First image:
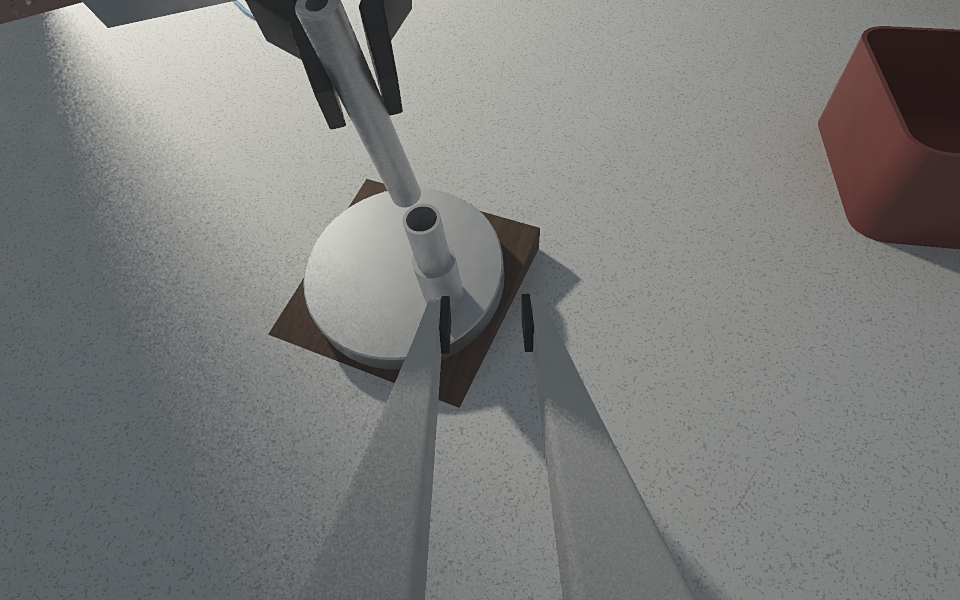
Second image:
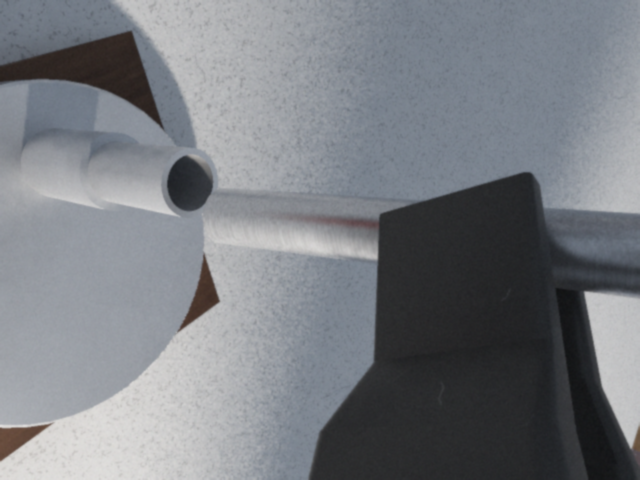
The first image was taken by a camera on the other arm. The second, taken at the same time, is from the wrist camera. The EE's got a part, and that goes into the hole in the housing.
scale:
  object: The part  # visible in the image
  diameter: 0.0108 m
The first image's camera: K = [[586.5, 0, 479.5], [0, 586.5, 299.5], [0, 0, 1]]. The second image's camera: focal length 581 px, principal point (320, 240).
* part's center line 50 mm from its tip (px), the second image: (474, 240)
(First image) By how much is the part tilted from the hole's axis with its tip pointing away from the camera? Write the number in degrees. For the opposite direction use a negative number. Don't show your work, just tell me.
6
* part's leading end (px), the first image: (406, 194)
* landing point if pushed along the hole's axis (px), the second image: (191, 209)
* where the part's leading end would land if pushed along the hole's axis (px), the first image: (411, 211)
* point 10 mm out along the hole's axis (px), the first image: (416, 201)
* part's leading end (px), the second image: (222, 215)
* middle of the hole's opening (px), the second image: (191, 183)
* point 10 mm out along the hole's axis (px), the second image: (223, 188)
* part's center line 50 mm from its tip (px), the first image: (361, 98)
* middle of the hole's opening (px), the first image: (421, 218)
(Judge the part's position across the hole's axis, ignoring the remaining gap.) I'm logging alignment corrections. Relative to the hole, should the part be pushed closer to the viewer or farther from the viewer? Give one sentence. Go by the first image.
It should be pushed closer to the viewer.
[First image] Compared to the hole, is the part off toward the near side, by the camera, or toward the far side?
Toward the far side, 4.7 mm.
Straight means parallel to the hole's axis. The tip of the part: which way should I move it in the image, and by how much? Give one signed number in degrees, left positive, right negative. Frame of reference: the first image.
4°
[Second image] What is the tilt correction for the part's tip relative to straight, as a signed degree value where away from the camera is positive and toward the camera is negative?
+6°
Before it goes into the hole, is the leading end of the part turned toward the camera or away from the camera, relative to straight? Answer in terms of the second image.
toward
